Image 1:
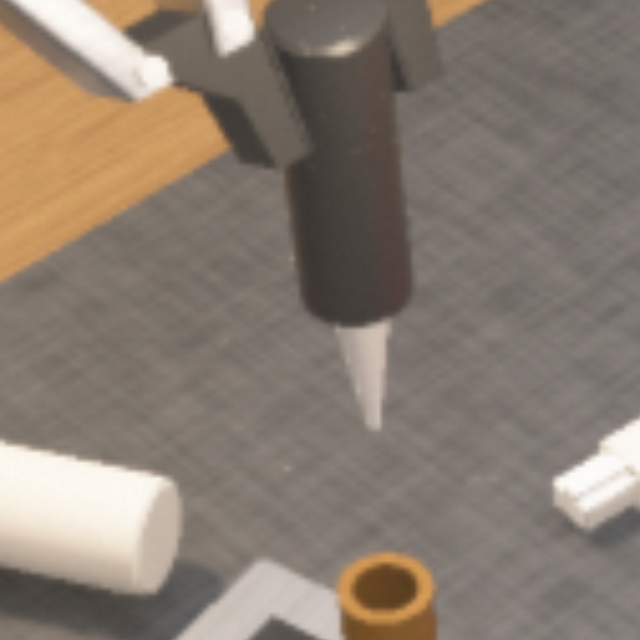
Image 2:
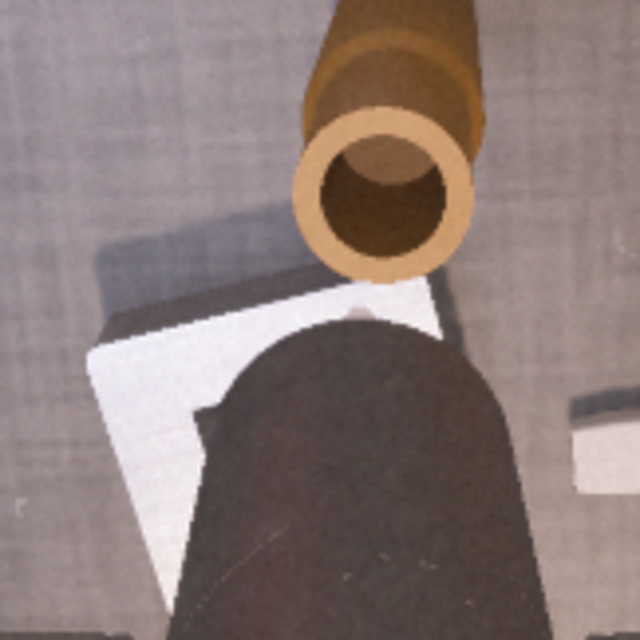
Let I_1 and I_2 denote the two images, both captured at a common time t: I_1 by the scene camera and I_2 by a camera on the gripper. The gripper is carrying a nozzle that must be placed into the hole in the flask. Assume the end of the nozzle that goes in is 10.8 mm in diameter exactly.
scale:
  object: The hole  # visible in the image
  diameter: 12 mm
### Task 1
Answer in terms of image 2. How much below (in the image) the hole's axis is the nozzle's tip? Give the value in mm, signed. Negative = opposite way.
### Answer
-0.1
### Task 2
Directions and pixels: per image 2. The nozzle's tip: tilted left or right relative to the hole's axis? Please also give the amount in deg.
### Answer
Left, 2.4°
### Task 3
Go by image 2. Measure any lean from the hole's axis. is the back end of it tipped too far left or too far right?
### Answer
right
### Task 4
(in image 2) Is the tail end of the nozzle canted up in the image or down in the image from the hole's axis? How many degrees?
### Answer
Up, 0.9°
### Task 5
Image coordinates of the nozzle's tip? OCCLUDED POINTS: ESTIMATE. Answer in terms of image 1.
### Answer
[373, 425]
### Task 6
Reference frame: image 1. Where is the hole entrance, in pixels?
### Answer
[385, 588]
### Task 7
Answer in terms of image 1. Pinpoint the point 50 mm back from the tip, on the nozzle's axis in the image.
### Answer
[345, 198]
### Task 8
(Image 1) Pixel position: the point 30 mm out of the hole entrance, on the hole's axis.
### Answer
[374, 464]
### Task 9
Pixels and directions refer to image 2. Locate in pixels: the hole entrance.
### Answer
[383, 197]
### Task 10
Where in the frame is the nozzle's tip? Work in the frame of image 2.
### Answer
[359, 319]
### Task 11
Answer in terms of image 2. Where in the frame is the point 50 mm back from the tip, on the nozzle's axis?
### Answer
[359, 592]
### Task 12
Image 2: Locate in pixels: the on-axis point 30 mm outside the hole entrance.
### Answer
[371, 287]
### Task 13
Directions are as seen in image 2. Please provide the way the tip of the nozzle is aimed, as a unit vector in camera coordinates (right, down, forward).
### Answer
[0.00, -0.34, 0.94]
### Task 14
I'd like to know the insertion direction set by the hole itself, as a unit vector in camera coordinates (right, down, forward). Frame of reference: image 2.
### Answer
[0.04, -0.35, 0.93]
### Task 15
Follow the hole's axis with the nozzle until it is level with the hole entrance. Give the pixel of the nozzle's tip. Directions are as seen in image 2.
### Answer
[376, 196]
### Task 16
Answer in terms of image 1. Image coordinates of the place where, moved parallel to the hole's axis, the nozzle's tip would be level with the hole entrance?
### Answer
[388, 586]
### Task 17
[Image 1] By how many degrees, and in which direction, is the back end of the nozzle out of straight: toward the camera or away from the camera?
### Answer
2.1°, toward the camera
